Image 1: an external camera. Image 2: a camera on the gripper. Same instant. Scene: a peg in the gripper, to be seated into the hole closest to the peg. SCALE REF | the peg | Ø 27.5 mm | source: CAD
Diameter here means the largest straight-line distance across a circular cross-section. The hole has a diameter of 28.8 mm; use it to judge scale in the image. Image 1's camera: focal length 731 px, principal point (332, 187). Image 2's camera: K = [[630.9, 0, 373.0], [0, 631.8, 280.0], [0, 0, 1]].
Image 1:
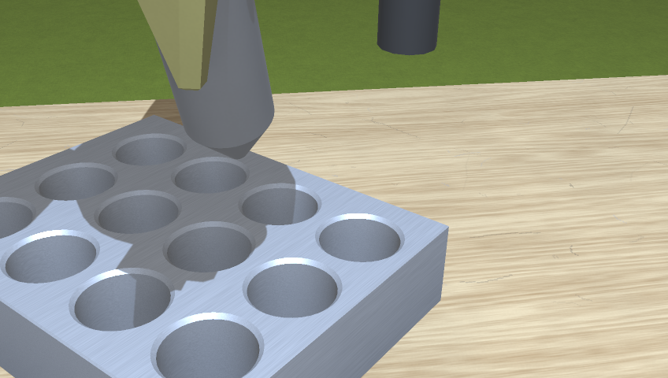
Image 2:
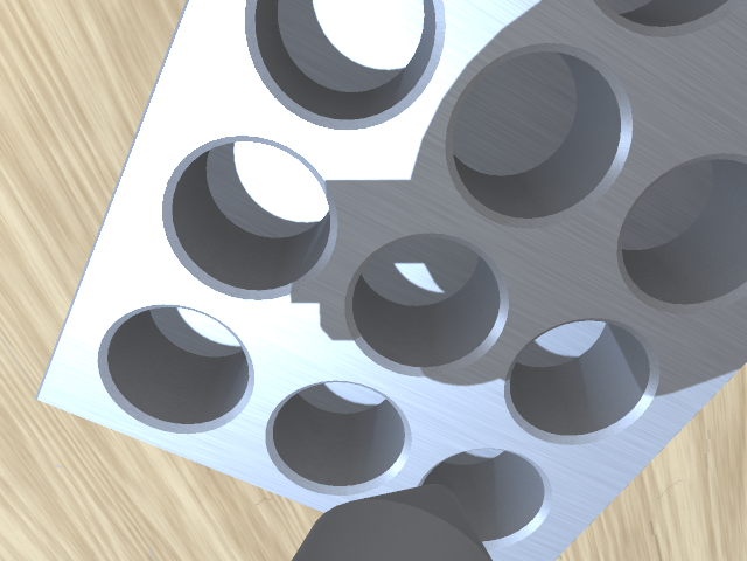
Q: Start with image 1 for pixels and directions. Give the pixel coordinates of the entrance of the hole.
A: (209, 245)
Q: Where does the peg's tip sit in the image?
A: (238, 152)
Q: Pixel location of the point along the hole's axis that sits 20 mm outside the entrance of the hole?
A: (205, 194)
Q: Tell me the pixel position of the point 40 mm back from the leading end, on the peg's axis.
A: (213, 52)
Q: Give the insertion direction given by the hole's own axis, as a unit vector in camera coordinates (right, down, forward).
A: [-0.02, 0.87, 0.48]
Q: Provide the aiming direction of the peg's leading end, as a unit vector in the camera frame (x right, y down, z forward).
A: [0.07, 0.65, 0.76]
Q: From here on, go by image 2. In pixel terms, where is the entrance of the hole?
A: (426, 309)
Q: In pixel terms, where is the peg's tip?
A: (438, 499)
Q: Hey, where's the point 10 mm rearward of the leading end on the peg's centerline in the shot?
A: (418, 549)
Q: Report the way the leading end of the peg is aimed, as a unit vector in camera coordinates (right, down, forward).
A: [0.36, -0.38, 0.85]
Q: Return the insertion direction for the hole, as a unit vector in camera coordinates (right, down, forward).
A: [0.00, -0.45, 0.90]
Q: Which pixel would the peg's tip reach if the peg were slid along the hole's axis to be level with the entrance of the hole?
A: (421, 361)
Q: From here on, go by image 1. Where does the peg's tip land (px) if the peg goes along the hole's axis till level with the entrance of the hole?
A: (243, 249)
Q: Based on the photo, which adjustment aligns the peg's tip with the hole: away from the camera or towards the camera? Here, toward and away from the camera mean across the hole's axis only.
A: Away
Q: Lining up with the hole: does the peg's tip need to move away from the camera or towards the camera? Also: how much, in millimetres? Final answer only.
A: Away, 4 mm
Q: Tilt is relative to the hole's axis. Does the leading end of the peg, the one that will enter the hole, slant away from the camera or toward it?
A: away
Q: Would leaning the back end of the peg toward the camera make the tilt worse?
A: Yes
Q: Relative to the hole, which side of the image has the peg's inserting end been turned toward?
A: Right
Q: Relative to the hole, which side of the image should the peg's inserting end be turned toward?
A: Left
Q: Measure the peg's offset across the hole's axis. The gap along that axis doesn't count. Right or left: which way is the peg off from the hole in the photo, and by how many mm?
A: Right, 11 mm
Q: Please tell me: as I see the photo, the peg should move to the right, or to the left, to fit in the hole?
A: To the left
